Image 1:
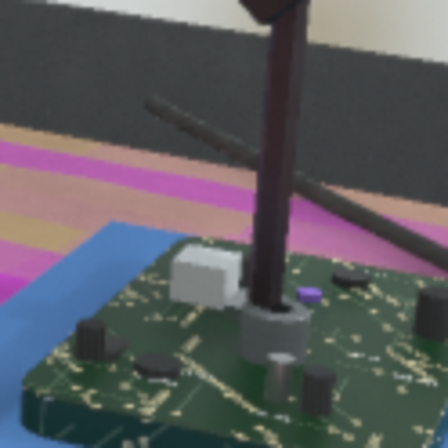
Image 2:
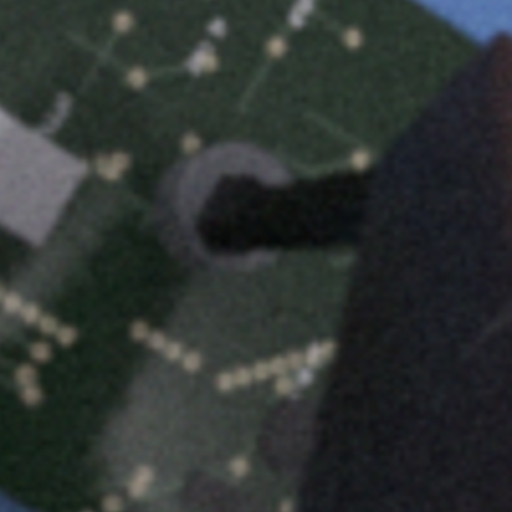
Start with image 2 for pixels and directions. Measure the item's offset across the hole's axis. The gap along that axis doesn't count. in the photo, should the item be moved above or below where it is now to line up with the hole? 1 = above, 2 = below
1
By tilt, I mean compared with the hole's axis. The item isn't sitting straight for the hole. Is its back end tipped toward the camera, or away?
Away
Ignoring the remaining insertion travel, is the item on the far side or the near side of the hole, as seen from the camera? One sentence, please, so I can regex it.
It is on the near side.
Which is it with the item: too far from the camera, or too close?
Too close to the camera, 2.0 mm.
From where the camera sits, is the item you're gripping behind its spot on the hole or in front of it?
In front
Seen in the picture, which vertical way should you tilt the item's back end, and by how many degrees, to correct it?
Up, 2°
